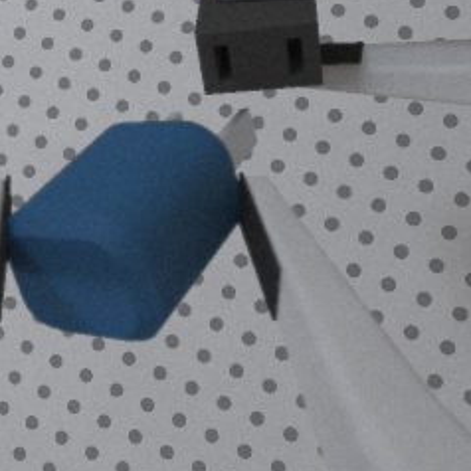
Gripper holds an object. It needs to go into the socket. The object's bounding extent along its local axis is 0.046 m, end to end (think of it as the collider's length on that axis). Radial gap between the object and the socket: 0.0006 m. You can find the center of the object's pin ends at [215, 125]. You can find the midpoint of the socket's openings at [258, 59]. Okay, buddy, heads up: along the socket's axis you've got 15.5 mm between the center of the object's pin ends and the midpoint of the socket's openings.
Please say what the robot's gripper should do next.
Swing the object's tail end 21° right and 3° away from the camera, pivoting on its tip. Turn it 9° clockwise, as seen from its tail end. Move the object 6.5 mm right and 4.6 mm toward the camera. Then slide it straight in.
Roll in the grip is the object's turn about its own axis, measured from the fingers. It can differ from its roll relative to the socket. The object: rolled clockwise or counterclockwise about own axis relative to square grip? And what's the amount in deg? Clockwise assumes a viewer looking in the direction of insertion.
Counterclockwise, 20°
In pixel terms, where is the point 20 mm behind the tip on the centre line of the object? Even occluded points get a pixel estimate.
[161, 184]
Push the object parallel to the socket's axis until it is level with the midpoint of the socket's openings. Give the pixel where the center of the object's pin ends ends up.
[220, 79]
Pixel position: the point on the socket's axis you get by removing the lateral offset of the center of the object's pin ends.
[256, 106]
